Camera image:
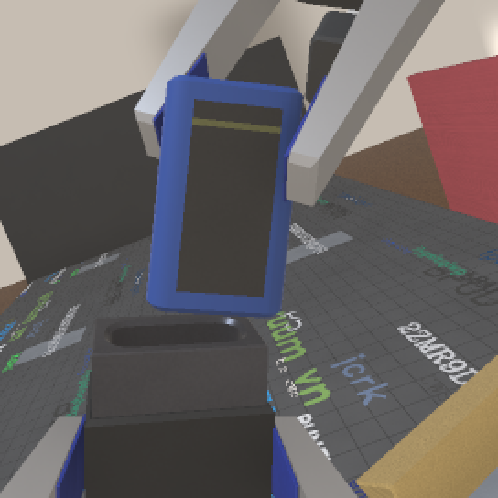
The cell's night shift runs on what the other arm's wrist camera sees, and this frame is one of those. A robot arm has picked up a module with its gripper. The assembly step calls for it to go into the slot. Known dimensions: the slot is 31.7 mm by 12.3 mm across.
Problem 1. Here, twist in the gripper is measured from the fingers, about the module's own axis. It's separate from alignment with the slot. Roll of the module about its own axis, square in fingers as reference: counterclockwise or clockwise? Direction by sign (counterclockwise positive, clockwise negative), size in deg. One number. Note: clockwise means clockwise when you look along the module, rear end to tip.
31
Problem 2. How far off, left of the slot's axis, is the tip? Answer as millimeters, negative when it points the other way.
-8.5
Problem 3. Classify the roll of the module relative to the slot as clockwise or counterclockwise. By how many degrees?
2° clockwise
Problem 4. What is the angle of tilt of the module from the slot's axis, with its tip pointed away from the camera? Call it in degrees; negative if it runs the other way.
-4
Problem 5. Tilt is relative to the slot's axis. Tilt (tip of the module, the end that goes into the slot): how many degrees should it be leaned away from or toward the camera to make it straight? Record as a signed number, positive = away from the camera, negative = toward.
4°
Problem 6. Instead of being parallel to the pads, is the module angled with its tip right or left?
Right
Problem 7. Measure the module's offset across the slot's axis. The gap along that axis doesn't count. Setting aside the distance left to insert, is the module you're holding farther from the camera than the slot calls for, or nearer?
Nearer
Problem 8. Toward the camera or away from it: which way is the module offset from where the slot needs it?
Toward
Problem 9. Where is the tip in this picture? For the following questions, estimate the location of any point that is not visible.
[213, 308]
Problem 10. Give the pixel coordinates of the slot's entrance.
[176, 330]
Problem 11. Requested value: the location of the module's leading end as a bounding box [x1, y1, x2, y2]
[151, 299, 273, 317]
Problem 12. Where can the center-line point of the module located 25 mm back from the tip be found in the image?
[223, 199]
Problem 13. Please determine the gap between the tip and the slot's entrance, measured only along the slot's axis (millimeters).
7.4
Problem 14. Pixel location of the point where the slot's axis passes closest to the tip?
[176, 300]
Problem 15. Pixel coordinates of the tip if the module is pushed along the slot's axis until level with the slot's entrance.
[212, 339]
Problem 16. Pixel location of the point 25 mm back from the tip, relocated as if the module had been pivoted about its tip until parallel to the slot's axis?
[215, 200]
